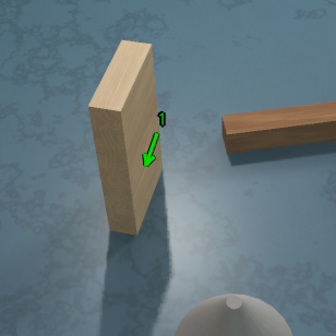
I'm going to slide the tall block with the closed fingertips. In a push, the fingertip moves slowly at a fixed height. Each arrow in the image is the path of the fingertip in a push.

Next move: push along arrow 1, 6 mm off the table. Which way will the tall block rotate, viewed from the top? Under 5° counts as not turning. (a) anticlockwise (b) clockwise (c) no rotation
c
